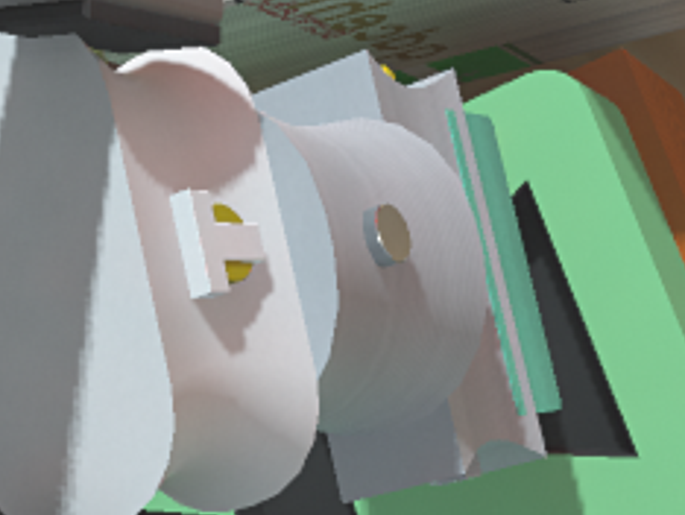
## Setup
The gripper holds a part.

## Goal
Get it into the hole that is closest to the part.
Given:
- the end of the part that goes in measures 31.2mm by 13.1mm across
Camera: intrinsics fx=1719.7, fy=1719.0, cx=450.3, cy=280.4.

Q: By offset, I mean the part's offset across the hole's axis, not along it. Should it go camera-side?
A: Yes.

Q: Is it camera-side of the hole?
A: No.

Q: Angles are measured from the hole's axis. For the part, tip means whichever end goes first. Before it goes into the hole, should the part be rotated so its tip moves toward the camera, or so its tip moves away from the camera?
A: It should be rotated so its tip moves away from the camera.

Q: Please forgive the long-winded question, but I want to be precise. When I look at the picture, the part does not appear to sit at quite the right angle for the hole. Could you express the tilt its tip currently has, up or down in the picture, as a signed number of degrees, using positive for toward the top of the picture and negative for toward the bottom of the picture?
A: +1.8°

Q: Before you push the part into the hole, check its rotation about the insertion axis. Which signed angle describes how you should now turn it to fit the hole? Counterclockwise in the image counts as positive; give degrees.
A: +7.7°

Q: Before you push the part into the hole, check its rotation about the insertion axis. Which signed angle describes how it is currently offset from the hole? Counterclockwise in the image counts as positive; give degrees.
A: -7.7°

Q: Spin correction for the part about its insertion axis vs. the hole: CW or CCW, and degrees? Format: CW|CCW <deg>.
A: CCW 7.7

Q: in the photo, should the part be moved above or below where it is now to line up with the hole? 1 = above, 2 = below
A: 2

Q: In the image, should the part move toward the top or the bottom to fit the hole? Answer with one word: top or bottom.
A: bottom
